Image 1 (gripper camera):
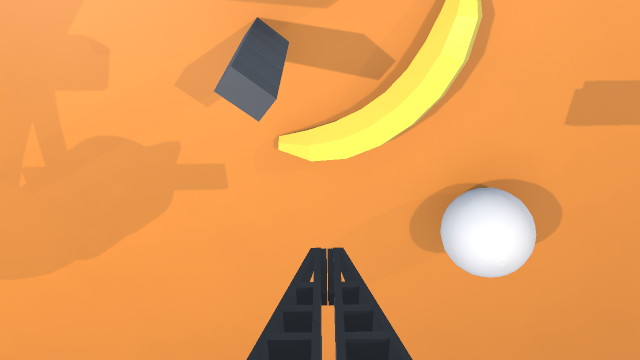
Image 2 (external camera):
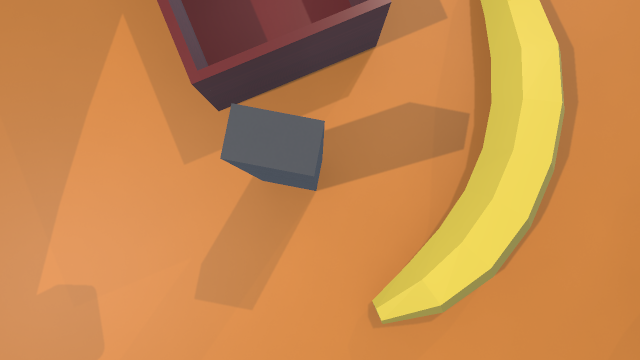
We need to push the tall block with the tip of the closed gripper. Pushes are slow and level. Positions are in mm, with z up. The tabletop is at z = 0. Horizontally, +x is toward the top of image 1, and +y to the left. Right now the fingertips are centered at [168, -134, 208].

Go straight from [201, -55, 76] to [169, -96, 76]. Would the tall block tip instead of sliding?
Yes
